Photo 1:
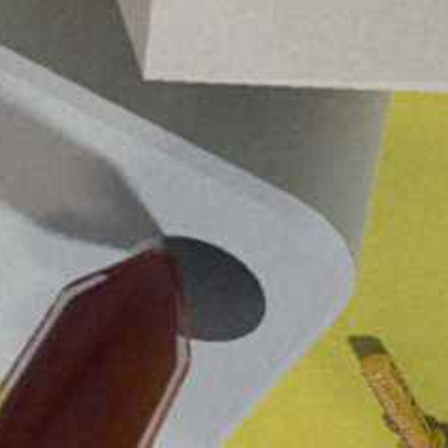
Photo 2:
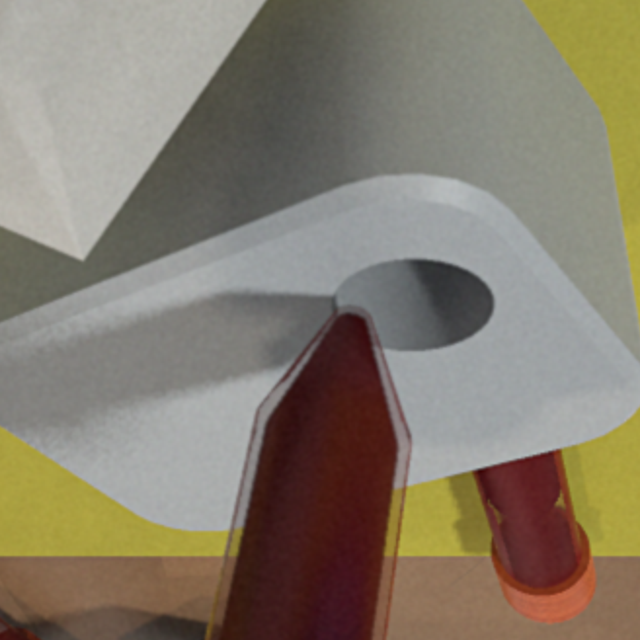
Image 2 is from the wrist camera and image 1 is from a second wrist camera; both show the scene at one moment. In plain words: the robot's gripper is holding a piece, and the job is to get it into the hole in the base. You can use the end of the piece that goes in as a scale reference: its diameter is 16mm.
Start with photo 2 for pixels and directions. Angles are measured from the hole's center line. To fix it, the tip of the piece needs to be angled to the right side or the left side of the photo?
It needs to be angled to the left side.
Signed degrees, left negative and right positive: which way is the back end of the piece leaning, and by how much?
-8.2°
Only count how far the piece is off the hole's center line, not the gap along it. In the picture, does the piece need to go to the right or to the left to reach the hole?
It needs to go to the right.
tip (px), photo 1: (162, 260)
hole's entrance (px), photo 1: (192, 290)
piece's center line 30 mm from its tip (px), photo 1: (65, 433)
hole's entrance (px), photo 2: (412, 307)
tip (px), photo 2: (352, 315)
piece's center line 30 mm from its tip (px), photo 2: (306, 576)
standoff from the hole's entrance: 1.6 mm
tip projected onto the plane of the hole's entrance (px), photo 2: (352, 303)
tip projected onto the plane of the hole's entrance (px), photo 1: (166, 251)
